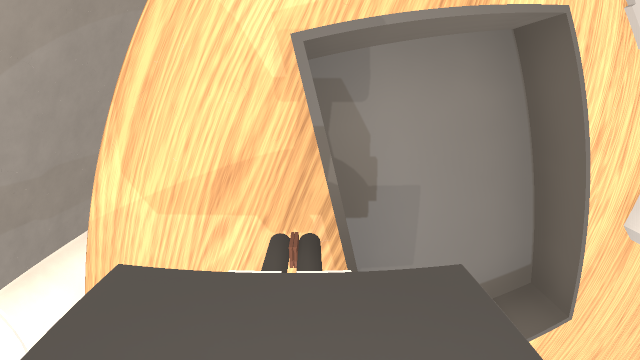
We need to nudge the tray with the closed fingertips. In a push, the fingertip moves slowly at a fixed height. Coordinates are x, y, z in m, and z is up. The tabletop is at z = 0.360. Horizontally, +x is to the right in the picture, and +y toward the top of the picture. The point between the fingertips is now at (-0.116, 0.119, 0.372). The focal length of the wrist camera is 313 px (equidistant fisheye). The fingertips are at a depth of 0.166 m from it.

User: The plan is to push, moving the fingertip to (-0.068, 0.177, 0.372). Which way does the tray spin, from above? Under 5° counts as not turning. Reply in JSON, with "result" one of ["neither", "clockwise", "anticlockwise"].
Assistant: {"result": "clockwise"}

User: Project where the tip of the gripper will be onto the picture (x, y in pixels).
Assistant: (389, 133)
